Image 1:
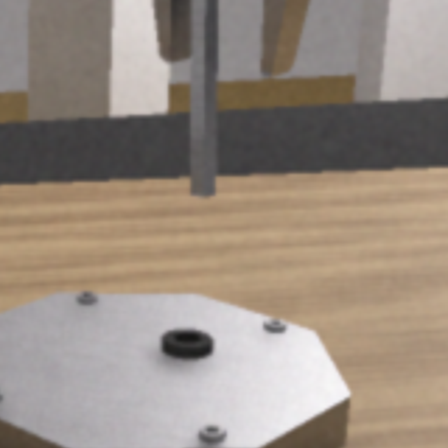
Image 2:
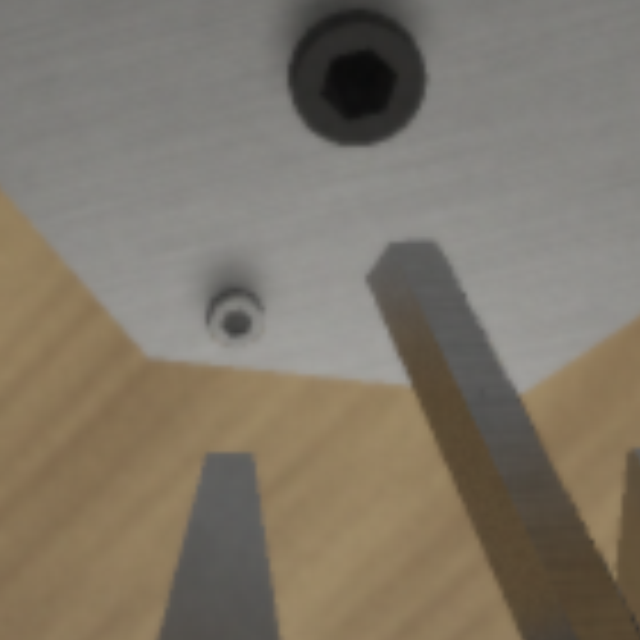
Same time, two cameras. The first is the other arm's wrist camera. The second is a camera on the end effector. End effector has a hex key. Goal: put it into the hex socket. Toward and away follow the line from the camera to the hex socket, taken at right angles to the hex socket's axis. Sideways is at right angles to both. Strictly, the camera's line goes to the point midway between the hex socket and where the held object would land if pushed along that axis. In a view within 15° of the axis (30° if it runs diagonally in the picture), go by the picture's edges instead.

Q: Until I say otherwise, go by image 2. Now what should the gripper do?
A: Tilt the hex key's rear end 4° left and 7° toward the camera, pivoting on its leading end. Twist it 15° counterclockwise, as seen from its rear end. Shift the hex key 1.2 mm right and 3.1 mm toward the camera. Then guide it straight in.
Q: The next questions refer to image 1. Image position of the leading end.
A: [202, 195]
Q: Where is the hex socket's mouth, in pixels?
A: [187, 337]
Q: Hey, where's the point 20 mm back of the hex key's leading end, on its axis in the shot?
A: [203, 107]
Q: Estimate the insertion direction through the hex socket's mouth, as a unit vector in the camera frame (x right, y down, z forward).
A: [-0.03, 0.95, 0.32]
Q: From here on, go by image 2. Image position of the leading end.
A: [408, 272]
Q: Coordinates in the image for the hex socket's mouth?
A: [359, 84]
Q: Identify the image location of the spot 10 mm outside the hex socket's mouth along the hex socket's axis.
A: [372, 122]
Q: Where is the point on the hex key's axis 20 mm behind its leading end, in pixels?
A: [480, 423]
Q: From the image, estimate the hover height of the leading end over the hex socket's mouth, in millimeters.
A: 34.0
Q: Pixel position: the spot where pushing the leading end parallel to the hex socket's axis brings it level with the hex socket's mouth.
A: [357, 119]
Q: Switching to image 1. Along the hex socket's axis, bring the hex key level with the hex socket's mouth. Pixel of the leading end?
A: [194, 333]
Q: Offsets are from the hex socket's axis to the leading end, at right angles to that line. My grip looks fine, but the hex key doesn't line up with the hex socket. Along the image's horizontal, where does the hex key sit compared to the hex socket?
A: To the right of it.
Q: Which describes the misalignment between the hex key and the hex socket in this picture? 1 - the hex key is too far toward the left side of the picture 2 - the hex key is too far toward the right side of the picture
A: 2
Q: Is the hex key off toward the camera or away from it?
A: away
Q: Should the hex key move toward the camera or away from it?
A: toward
